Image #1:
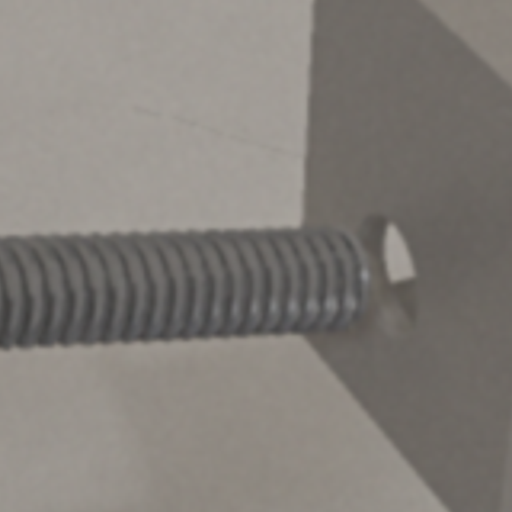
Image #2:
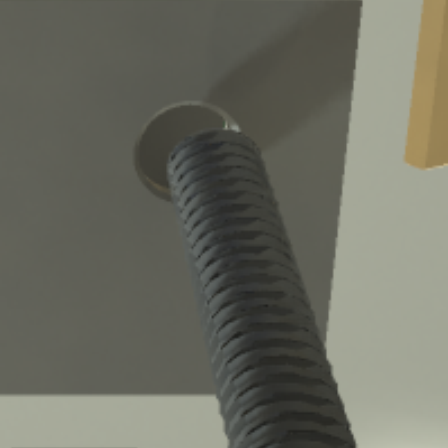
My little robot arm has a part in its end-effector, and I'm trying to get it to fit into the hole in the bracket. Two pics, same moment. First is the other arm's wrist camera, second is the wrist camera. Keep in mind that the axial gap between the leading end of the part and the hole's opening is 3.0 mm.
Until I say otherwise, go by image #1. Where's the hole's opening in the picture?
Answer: x=386, y=277
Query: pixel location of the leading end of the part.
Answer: x=341, y=279
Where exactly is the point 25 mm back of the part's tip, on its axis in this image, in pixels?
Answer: x=52, y=290
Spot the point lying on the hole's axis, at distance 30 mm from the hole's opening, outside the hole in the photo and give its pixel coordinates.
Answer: x=10, y=374
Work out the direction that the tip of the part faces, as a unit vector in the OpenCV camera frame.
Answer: [0.82, -0.09, 0.56]
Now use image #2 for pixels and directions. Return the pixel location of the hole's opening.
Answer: x=188, y=152
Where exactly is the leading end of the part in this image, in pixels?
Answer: x=213, y=163
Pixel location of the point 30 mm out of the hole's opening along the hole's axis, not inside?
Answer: x=308, y=306
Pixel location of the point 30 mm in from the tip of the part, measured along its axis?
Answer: x=287, y=431
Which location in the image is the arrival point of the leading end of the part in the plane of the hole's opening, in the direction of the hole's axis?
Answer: x=203, y=151
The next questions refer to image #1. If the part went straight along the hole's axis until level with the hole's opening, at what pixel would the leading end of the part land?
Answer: x=378, y=269
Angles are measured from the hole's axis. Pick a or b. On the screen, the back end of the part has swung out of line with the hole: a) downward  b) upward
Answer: b
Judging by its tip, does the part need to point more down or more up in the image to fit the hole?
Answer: up
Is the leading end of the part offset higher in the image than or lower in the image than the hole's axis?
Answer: Higher
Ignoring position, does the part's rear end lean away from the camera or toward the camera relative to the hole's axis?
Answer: Toward
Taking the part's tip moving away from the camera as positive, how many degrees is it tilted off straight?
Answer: 14°
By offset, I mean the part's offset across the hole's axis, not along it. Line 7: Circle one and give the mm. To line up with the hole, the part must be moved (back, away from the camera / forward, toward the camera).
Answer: Forward, toward the camera, 1.1 mm
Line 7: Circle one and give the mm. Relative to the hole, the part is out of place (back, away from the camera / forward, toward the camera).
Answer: Back, away from the camera, 1.1 mm
